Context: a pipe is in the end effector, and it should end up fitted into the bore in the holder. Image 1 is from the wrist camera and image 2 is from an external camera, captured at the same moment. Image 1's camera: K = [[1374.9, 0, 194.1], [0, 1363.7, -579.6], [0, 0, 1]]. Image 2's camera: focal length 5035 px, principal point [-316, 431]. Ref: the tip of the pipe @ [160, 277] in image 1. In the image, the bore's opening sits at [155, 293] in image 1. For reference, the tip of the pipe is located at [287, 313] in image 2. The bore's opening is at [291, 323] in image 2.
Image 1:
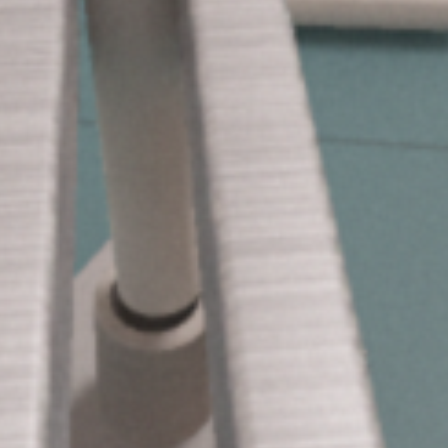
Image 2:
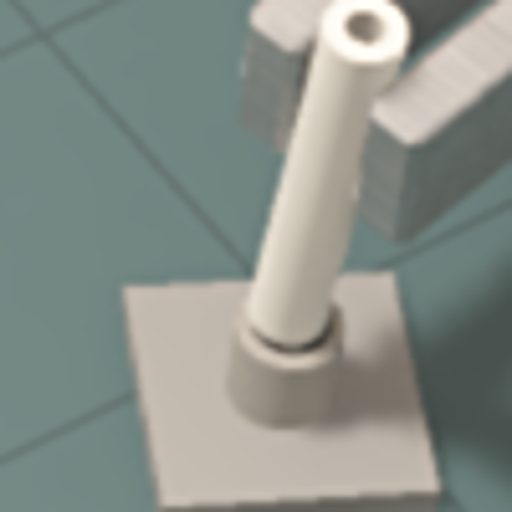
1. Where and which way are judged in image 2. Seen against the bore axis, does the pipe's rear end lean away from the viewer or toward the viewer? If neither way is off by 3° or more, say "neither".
neither
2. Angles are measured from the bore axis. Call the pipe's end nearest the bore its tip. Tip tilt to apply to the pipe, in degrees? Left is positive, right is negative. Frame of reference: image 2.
-3°
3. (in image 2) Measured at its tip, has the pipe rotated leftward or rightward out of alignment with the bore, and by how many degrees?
Leftward, 3°
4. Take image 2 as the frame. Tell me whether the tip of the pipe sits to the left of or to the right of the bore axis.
left
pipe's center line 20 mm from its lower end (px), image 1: [143, 115]
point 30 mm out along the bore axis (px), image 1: [148, 45]
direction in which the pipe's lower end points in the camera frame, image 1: [0.08, 0.97, 0.22]
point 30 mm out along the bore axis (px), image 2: [321, 160]
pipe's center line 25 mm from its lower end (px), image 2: [322, 187]
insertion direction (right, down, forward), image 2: [-0.02, 0.60, 0.80]
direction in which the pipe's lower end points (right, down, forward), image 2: [-0.06, 0.56, 0.83]
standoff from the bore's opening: 1.6 mm
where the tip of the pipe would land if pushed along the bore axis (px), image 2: [285, 321]
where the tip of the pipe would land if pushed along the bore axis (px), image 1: [161, 290]
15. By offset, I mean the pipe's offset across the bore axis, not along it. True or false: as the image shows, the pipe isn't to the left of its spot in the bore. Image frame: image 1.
True
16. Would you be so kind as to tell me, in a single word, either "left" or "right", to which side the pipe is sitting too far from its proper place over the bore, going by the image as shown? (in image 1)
right
